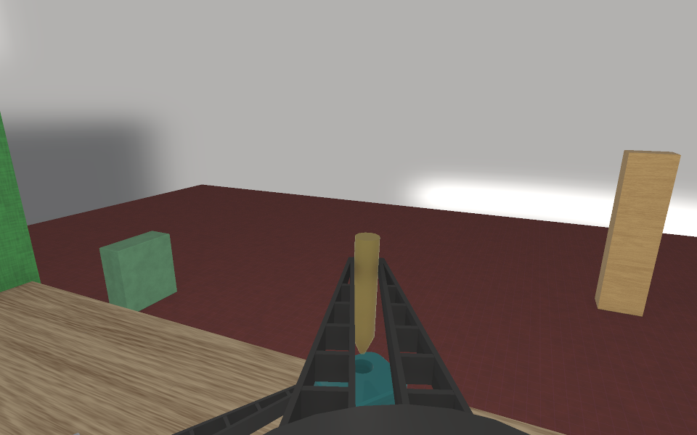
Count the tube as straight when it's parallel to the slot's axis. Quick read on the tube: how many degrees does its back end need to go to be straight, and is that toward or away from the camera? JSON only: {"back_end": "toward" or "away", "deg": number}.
{"back_end": "away", "deg": 2}
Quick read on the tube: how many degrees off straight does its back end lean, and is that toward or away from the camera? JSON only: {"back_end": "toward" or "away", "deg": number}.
{"back_end": "toward", "deg": 2}
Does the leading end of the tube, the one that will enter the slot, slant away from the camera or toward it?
away
